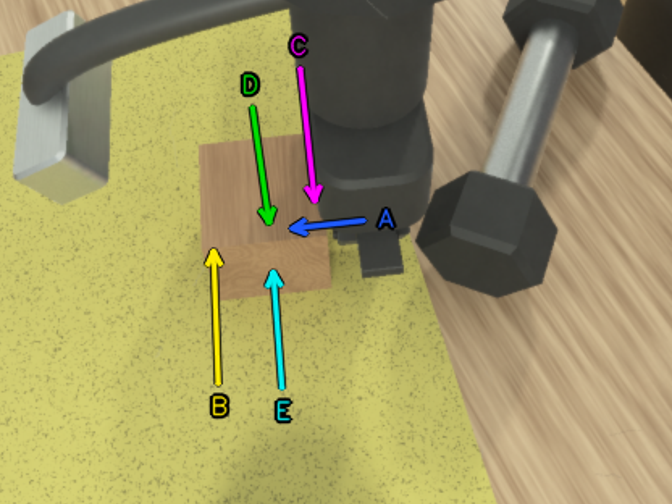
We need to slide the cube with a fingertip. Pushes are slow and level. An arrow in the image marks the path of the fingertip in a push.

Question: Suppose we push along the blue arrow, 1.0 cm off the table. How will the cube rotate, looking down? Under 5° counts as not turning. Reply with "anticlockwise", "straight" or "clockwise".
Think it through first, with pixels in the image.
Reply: The push goes from [363, 220] to [292, 228].
In the image, it goes mostly left.
The center of mass is at [266, 217]. Projected to the push's height, it's at [269, 233].
The push's line passes through the center of mass.
Pushing left, through the center of mass, slides it with almost no turn.
Answer: straight
